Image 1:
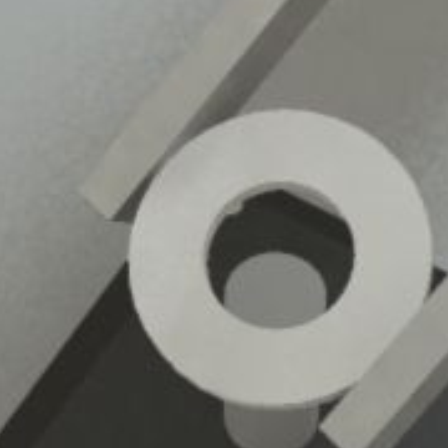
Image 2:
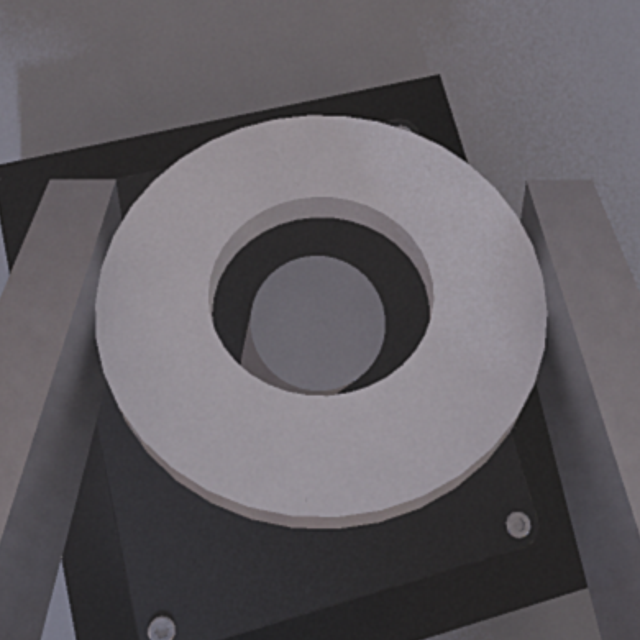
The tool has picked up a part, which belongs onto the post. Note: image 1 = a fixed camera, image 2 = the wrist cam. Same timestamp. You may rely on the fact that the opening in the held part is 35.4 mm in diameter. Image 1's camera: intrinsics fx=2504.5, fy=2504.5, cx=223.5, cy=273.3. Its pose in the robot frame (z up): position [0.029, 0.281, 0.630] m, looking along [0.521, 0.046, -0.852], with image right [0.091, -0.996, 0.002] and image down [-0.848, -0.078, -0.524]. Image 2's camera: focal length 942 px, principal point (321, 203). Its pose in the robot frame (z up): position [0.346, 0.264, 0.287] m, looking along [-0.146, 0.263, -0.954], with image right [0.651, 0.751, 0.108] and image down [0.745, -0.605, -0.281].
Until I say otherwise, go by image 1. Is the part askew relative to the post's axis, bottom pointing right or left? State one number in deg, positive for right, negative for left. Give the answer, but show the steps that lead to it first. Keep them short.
Bottom at (282, 261)
10 mm back along its center line: (276, 250)
If it were straight, that would be at (283, 238)
The difference has a component of 5.8 px left
At about 4.37 px/mm, that's 5.8 / 4.37 = 1.3 mm
Its top leans asin(1.3 / 10) = 7° that way, so its bottom points right
Answer: +7
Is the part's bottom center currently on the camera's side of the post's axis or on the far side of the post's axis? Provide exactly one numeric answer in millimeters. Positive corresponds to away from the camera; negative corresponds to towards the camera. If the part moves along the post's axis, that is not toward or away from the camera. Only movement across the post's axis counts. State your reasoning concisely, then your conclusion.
Bottom at (282, 261), post at (275, 295)
Gap along the axis ≈ 16.4 mm
Pushed straight on, it lands at (280, 298)
Its miss has a component of 2.1 px towards the camera
Scale that way ≈ 3.6 px/mm
Offset = 2.1 / 3.6 = 0.6 mm
Answer: -0.6
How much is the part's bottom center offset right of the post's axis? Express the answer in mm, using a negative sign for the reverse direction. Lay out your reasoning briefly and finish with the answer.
Bottom at (282, 261), post at (275, 295)
Gap along the axis ≈ 16.4 mm
Pushed straight on, it lands at (280, 298)
Its miss has a component of 5.2 px right
Scale that way ≈ 4.2 px/mm
Offset = 5.2 / 4.2 = 1.2 mm
Answer: +1.2
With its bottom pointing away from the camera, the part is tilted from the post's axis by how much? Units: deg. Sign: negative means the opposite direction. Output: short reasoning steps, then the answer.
Bottom at (282, 261)
10 mm back along its center line: (276, 250)
If it were straight, that would be at (283, 238)
The difference has a component of 10.7 px towards the camera
At about 3.7 px/mm, that's 10.7 / 3.7 = 2.9 mm
Its top leans asin(2.9 / 10) = 17° that way, so its bottom points away from the camera
Answer: +17
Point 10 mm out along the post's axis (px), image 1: (276, 273)
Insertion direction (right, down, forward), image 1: [0.00, 0.52, 0.85]
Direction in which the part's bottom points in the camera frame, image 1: [0.14, 0.26, 0.96]
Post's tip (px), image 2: (318, 322)
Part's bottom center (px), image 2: (321, 308)
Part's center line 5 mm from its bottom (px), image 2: (321, 293)
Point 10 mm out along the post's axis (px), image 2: (324, 312)
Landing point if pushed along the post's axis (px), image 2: (311, 324)
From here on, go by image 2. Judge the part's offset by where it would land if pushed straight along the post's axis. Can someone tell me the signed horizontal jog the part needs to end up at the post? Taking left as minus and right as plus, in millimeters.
+1.3 mm
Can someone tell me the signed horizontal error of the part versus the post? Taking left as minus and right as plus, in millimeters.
-1.3 mm
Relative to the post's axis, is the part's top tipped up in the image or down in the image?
Up
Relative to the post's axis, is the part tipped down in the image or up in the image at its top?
Up
